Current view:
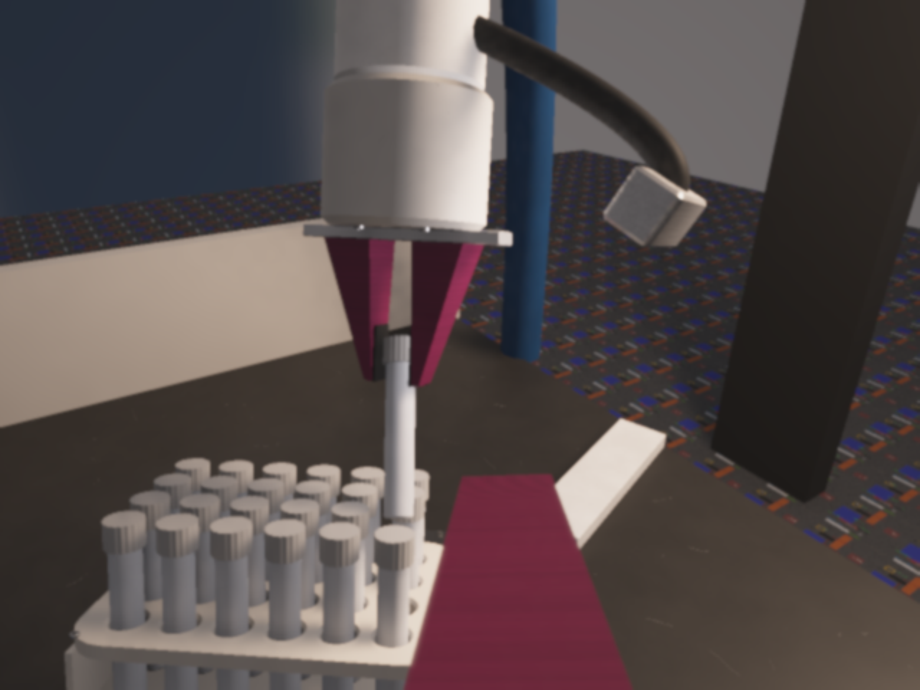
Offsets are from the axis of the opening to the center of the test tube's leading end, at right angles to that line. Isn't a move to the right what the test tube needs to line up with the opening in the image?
Yes

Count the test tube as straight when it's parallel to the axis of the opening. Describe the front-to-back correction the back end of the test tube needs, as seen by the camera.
Leaning toward the camera
